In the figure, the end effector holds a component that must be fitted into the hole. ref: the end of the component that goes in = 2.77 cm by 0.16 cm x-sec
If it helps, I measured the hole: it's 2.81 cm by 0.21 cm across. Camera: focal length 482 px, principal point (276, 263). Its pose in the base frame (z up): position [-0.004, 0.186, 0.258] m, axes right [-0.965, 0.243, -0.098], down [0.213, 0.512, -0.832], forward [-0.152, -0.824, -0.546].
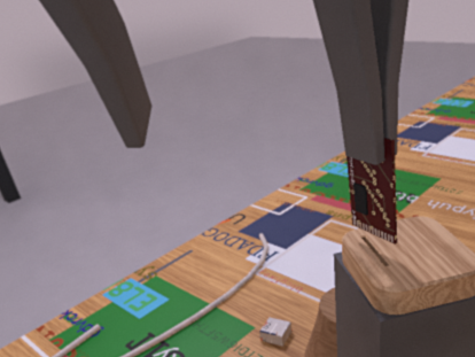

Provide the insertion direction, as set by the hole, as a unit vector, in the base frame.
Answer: [0.00, 0.00, -1.00]
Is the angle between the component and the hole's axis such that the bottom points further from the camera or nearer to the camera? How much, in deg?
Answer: Further, 1.4 degrees
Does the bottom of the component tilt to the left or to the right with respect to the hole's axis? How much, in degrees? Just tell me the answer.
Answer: Right, 3.5 degrees
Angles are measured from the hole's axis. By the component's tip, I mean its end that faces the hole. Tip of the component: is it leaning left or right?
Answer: Right.
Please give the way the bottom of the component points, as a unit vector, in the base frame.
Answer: [-0.07, 0.00, -1.00]
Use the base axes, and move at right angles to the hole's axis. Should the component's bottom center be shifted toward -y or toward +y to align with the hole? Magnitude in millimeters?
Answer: +y, 1.6 mm
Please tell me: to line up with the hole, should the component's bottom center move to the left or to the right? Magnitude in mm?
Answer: Right, 0.6 mm
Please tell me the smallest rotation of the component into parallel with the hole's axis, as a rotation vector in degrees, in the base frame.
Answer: [0, -4, 0]
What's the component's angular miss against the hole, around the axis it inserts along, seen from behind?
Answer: 21.8 degrees counterclockwise
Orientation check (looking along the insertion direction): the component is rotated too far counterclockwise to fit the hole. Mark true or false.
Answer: True
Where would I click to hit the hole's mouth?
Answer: (375, 249)
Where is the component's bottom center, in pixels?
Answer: (373, 233)
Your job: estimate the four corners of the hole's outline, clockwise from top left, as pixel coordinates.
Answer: (361, 236), (365, 235), (389, 264), (385, 265)
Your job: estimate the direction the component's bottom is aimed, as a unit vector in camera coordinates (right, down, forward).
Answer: [0.16, 0.82, 0.55]
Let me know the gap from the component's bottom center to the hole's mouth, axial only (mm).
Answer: 8.0 mm
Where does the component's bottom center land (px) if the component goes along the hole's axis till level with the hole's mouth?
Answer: (373, 248)
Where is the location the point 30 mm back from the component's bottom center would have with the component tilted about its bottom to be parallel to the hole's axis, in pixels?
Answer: (374, 174)
